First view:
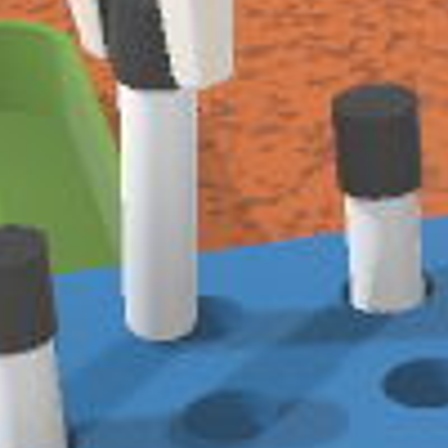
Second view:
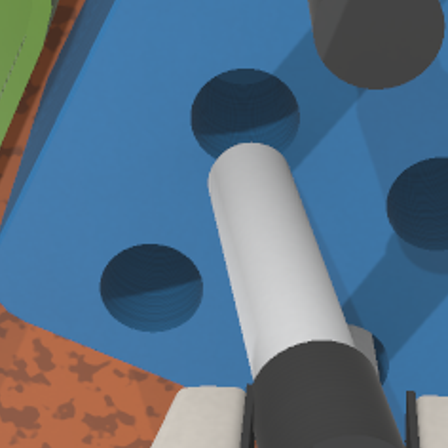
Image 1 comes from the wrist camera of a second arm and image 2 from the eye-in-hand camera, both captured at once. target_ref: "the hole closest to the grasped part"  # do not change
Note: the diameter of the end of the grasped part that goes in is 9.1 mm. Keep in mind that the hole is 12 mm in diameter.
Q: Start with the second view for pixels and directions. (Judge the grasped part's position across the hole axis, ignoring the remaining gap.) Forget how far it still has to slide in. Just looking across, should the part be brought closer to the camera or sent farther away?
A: closer
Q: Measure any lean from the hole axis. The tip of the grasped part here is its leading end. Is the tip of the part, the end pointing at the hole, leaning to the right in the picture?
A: No
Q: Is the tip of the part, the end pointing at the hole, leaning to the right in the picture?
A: No
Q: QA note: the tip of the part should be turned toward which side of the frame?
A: Right
